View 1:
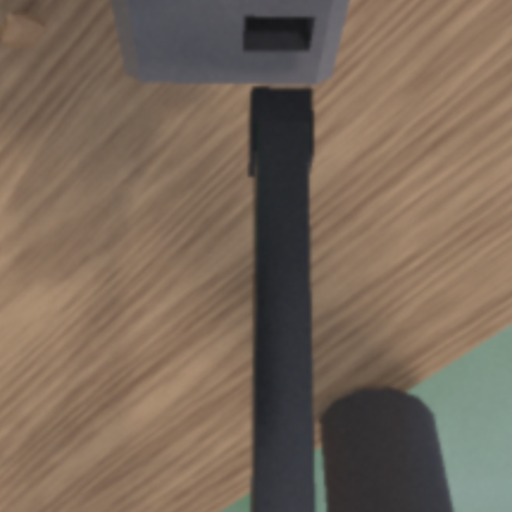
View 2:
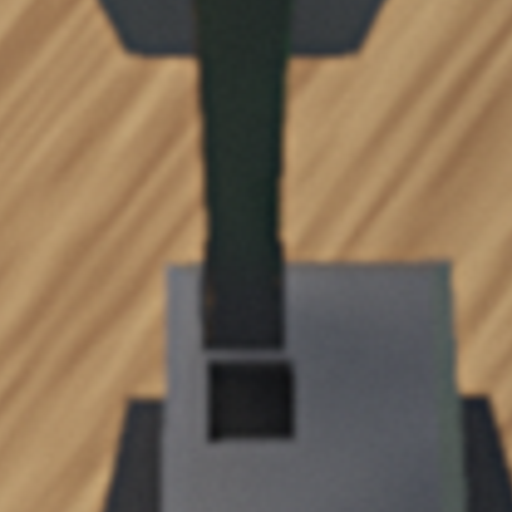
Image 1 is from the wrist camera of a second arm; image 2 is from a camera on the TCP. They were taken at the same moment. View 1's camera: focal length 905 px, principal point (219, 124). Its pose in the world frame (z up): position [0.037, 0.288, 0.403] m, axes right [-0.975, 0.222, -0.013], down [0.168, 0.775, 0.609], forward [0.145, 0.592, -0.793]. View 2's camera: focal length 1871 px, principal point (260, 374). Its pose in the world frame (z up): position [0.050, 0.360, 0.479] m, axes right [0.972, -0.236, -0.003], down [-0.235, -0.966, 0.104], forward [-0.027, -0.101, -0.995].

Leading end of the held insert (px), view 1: (280, 101)
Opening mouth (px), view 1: (277, 34)
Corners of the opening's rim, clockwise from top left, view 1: (244, 16), (315, 16), (309, 52), (242, 51)
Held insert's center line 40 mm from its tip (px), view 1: (281, 468)
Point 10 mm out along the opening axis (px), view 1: (278, 115)
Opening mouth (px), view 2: (250, 399)
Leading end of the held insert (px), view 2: (243, 314)
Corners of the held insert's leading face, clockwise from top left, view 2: (202, 277), (283, 277), (284, 352), (202, 353)
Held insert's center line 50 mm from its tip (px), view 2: (242, 21)
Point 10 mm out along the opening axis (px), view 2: (249, 356)
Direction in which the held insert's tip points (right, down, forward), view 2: [-0.01, 0.33, 0.94]
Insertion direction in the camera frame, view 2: [0.00, 0.37, 0.93]
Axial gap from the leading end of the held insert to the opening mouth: 5.5 mm
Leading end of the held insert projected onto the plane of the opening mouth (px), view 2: (244, 339)
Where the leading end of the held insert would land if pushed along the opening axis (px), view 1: (279, 59)

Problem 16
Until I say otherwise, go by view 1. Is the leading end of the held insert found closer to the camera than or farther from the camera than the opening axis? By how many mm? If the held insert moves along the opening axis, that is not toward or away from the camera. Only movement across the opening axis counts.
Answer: Farther, 5.8 mm

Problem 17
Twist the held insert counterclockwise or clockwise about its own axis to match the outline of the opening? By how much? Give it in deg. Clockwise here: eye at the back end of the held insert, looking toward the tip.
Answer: Counterclockwise, 0.2°

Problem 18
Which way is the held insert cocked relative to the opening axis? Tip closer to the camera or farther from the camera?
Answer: Farther

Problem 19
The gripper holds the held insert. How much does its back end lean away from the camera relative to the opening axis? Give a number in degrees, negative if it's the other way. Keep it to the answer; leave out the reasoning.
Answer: -2.6
